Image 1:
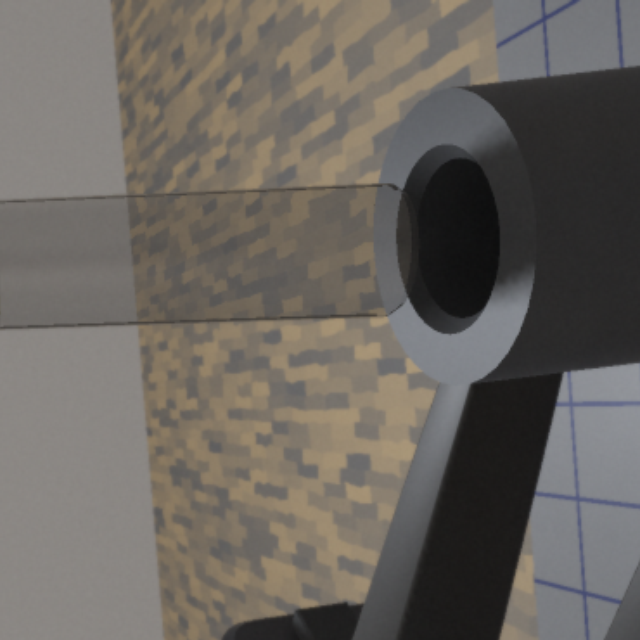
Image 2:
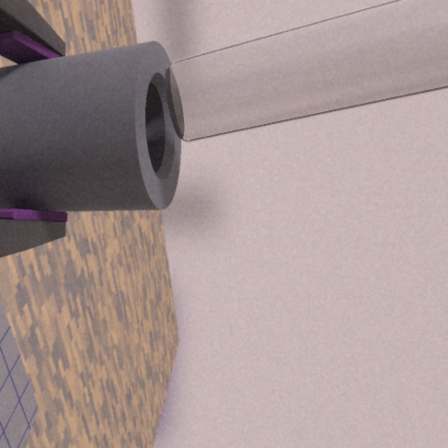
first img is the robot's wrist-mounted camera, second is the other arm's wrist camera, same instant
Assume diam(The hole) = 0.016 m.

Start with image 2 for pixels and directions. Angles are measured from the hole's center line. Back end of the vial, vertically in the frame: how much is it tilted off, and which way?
7°, up
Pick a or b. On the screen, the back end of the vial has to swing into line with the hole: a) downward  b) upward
a
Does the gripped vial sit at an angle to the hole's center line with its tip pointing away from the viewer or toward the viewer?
toward
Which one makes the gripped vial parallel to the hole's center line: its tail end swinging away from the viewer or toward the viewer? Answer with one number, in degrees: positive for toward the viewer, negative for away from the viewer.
3
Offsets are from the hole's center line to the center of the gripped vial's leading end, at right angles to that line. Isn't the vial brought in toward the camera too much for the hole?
Yes
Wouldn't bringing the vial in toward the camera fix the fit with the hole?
No
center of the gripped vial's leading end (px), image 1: (394, 250)
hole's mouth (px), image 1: (443, 240)
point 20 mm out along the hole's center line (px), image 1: (248, 264)
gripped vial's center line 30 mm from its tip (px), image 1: (105, 261)
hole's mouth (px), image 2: (161, 127)
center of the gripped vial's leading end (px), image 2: (175, 103)
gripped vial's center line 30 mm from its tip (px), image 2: (380, 53)
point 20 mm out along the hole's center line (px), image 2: (285, 115)
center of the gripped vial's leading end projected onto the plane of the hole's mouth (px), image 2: (157, 105)
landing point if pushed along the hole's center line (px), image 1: (422, 247)
